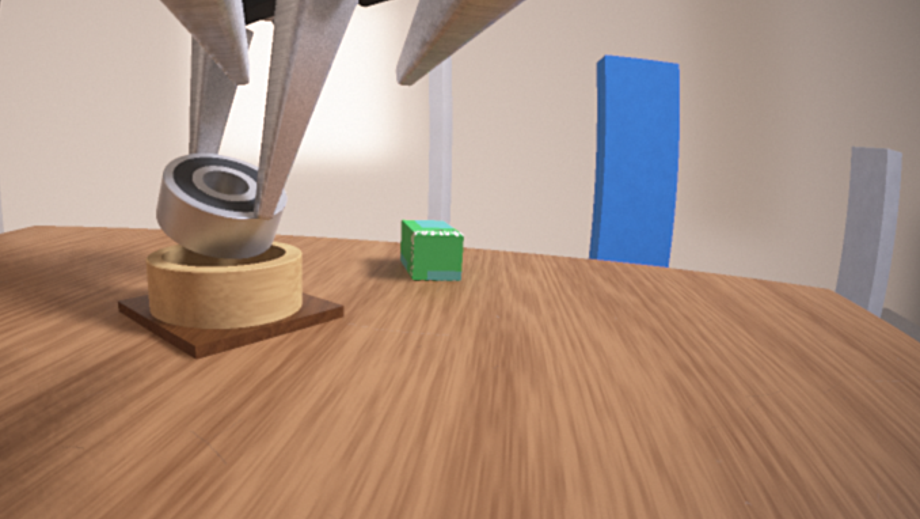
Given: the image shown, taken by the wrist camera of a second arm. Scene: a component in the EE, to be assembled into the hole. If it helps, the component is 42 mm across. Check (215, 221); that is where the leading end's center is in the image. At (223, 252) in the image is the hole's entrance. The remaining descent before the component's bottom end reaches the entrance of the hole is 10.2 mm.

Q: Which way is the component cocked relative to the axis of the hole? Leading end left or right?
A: left
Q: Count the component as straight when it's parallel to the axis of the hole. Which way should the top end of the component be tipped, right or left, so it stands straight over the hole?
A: It should be tipped left.
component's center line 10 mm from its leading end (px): (222, 196)
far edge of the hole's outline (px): (222, 242)
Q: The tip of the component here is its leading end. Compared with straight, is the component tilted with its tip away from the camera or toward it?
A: It's tilted with its tip away from the camera.
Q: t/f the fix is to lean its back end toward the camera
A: false
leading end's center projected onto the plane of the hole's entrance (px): (217, 250)
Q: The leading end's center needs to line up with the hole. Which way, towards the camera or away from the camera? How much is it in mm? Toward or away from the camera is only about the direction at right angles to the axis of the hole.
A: Can't tell exactly from this view: probably between 10 mm towards and 0 mm. A closer look or another angle would help.
